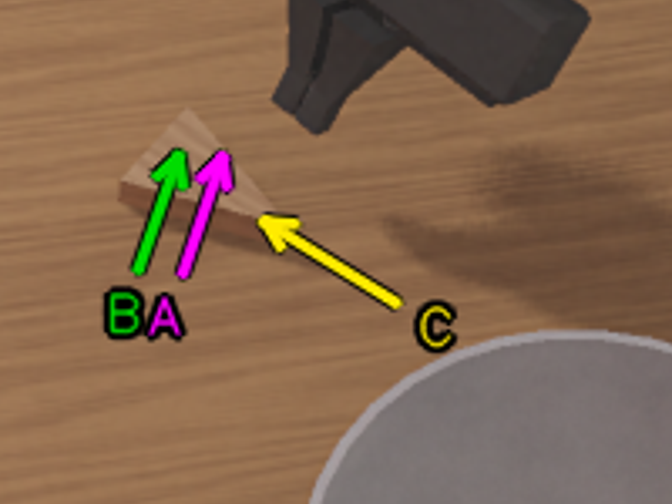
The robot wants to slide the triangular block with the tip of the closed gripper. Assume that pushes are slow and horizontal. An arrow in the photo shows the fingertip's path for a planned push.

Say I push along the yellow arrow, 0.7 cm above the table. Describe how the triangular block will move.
It slides along with almost no turn.
